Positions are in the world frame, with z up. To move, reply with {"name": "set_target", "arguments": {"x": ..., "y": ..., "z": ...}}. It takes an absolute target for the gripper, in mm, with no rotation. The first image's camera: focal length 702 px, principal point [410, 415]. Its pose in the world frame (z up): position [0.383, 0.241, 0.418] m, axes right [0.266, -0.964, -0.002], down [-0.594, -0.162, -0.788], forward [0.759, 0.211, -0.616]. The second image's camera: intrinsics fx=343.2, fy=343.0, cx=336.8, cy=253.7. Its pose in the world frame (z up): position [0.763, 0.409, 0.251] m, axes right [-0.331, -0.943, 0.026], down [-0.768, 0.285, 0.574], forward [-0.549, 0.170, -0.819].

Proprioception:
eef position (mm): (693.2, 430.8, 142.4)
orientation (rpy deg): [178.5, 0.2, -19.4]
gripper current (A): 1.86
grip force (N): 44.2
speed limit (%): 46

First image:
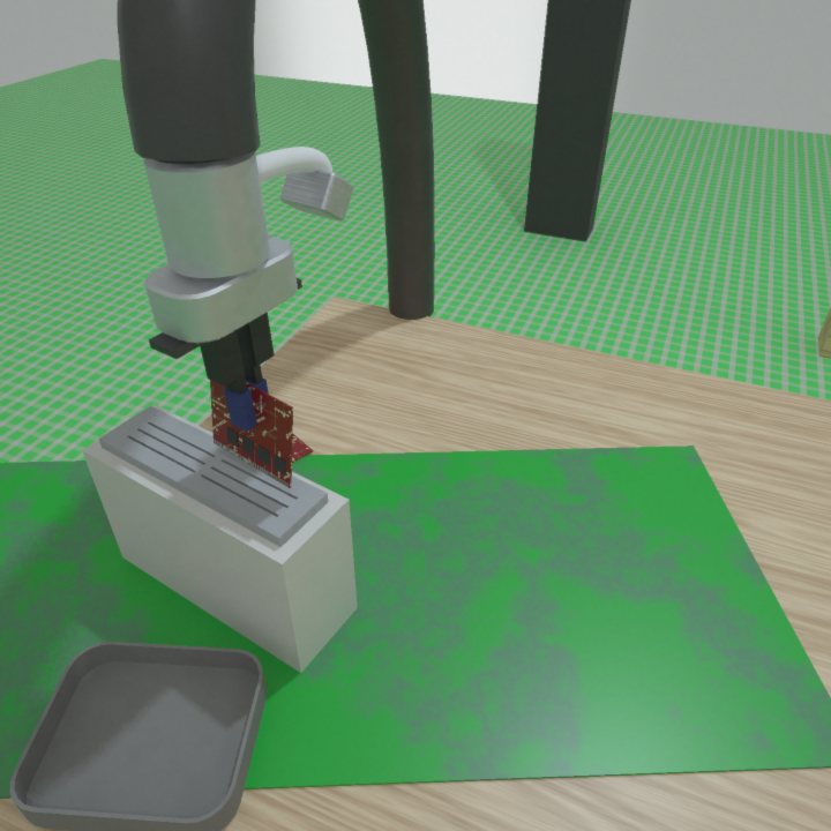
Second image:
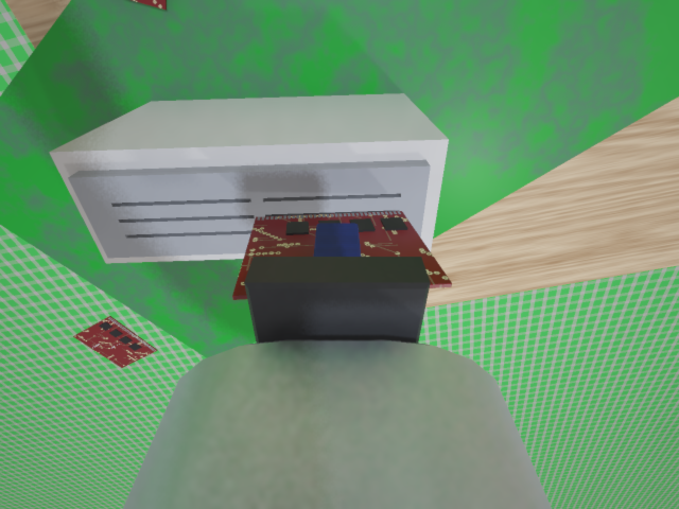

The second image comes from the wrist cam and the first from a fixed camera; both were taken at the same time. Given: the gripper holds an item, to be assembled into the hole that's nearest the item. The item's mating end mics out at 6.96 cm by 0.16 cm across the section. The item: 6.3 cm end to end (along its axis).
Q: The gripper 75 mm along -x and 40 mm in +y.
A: {"name": "set_target", "arguments": {"x": 618.2, "y": 470.8, "z": 142.4}}

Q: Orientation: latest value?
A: [178.5, 0.2, -19.4]
